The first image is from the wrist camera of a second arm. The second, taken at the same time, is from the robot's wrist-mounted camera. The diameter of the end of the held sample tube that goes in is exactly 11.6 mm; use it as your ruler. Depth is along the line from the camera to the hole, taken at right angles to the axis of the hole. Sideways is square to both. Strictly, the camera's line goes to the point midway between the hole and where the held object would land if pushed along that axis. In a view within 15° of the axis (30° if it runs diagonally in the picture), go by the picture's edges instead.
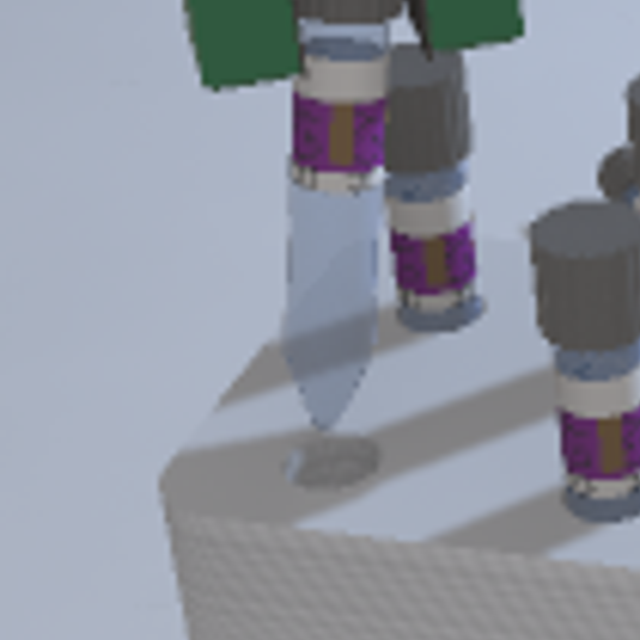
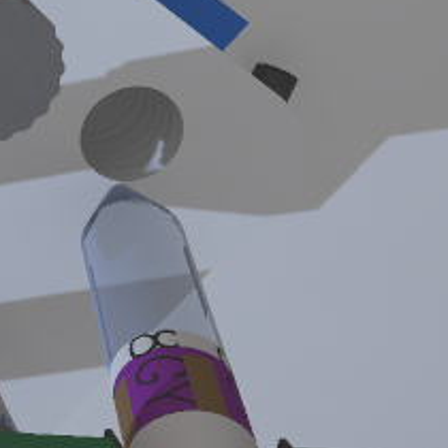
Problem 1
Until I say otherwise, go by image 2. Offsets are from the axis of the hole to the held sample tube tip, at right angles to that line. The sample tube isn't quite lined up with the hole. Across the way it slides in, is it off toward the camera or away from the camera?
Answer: away
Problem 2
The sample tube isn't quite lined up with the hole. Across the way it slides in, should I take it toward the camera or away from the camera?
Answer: toward
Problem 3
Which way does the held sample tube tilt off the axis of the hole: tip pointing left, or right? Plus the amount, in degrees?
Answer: right, 13 deg
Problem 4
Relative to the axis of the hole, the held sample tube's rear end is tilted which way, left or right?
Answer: left
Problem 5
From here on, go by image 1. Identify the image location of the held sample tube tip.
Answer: [324, 426]
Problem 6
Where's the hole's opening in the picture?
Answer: [333, 461]
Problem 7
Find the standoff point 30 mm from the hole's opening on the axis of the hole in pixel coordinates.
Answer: [303, 264]
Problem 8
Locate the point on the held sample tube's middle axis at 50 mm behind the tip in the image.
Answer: [341, 66]
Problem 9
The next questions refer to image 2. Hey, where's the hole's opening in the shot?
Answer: [131, 134]
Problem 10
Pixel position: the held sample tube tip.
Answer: [119, 194]
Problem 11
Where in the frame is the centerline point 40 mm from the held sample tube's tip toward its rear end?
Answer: [179, 410]
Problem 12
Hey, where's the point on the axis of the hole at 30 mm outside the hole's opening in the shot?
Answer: [241, 247]
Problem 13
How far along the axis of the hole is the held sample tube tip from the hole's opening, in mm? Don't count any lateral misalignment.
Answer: 0.5 mm
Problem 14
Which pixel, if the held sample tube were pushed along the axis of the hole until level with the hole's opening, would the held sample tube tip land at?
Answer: [118, 192]
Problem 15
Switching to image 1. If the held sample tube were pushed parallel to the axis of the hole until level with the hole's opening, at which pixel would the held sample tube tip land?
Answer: [325, 429]
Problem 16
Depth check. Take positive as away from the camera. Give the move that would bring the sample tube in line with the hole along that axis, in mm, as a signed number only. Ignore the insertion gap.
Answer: -7.9
